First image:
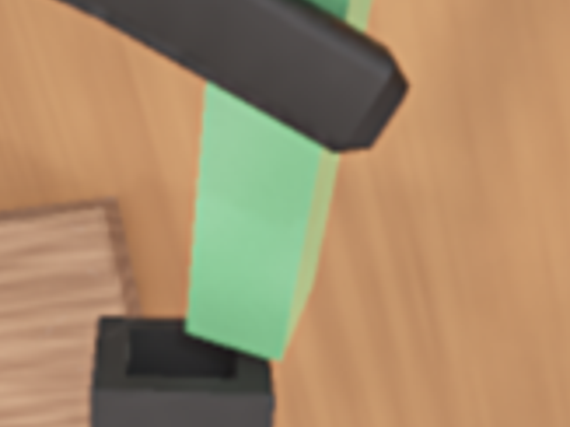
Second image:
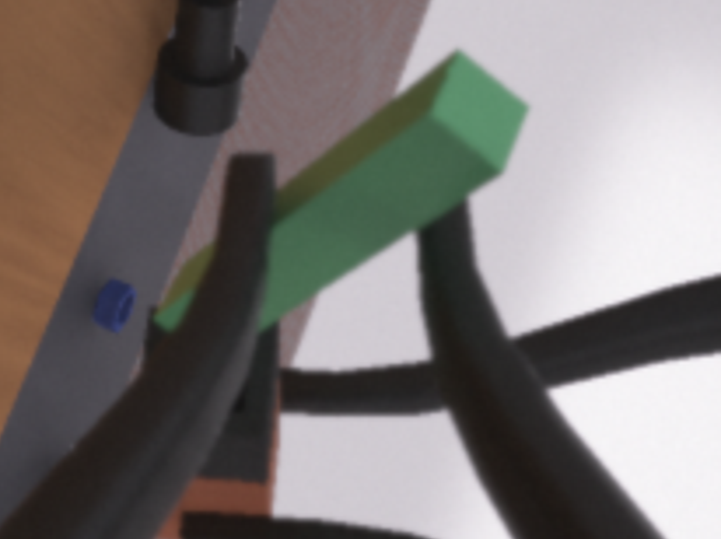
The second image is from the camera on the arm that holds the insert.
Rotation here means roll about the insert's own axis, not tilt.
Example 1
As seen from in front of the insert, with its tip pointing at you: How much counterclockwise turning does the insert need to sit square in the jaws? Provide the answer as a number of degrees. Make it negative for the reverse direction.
-22
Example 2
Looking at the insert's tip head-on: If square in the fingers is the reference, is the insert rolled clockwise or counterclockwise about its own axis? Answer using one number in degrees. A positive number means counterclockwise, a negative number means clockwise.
22
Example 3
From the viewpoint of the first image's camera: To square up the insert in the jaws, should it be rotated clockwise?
no
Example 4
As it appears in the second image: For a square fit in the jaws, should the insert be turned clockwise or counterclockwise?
counterclockwise
